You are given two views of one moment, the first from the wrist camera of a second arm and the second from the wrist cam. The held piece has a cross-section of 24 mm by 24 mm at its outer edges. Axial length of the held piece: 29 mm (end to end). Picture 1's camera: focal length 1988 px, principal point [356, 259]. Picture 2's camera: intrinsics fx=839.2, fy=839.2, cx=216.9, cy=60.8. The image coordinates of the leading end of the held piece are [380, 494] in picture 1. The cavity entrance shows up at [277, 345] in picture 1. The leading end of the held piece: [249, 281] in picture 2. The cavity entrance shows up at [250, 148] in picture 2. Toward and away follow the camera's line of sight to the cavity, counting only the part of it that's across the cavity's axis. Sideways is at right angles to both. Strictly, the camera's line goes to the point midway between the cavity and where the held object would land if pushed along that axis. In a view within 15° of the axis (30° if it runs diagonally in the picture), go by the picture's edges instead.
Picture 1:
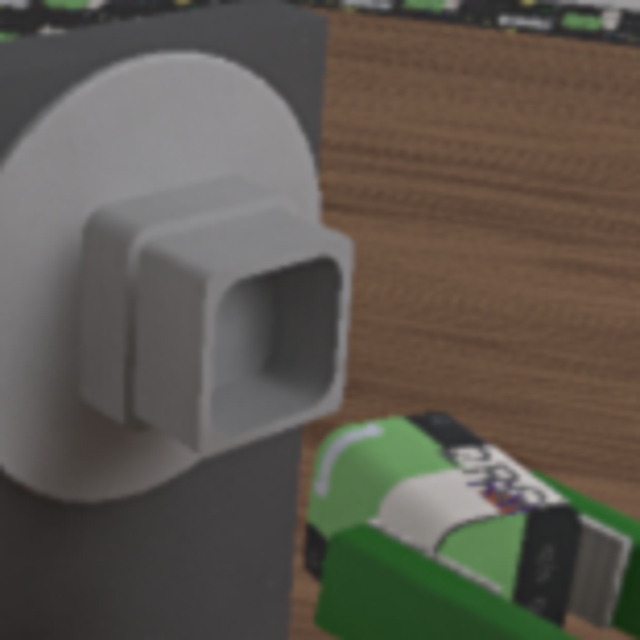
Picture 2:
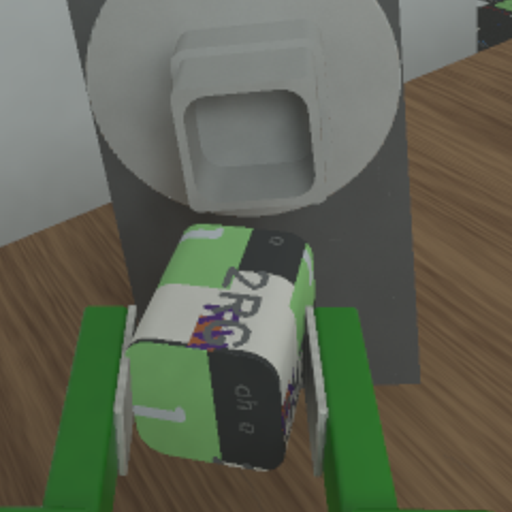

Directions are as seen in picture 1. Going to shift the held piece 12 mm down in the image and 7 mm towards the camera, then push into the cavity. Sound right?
Not yet. That move goes the wrong way. Tilt the held piece's tail end 7° up in the image and 9° away from the camera, pivoting on its leading end. Twist it 3° counterclockwise, as seen from its tail end. Move the held piece 12 mm up in the image and 7 mm towards the camera. Then push it straight in.
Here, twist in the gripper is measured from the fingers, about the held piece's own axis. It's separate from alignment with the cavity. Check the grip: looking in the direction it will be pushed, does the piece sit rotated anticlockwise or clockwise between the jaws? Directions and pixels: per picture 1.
It sits rotated anticlockwise between the jaws.
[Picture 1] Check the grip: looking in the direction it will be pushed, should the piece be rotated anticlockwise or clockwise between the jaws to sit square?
It should be rotated clockwise between the jaws.
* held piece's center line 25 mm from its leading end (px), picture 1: [483, 581]
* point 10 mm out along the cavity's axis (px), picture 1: [324, 369]
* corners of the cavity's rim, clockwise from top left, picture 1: [216, 285], [344, 249], [333, 400], [209, 444]
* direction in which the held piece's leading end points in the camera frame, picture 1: [-0.54, -0.36, 0.76]
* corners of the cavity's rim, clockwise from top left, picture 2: [179, 98], [305, 87], [317, 195], [198, 204]
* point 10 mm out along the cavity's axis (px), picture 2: [247, 174]
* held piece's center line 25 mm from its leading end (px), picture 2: [211, 387]
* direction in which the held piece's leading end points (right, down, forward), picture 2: [0.27, -0.44, 0.86]
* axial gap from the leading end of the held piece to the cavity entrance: 24 mm
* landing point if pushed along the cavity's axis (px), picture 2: [254, 206]
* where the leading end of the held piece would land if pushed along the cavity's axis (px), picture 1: [268, 432]
